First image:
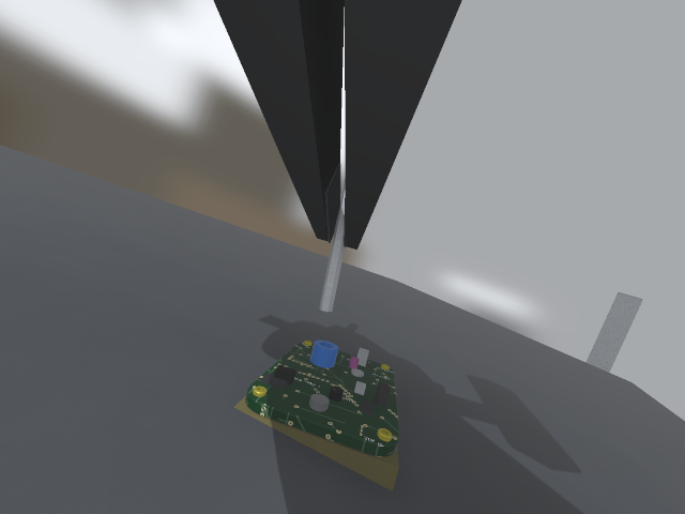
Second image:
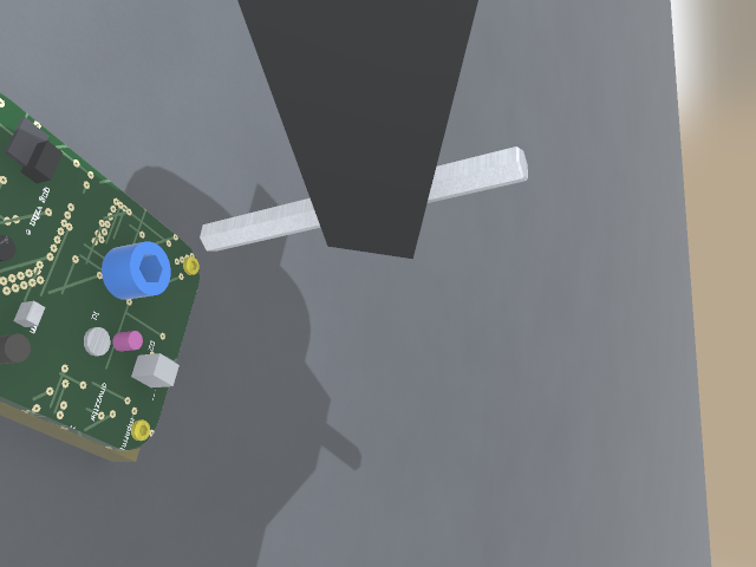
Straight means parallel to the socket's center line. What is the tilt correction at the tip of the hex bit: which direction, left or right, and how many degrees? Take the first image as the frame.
Left, 3°
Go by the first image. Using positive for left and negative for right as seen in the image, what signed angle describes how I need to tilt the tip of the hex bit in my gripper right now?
3°
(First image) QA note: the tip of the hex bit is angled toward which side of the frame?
Right
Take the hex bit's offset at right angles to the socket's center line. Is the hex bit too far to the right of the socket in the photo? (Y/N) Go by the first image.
N
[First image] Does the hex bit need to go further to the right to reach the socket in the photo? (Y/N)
Y
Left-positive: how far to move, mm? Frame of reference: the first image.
-5 mm
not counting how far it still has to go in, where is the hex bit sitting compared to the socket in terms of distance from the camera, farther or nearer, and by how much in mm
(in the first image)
nearer, 1 mm
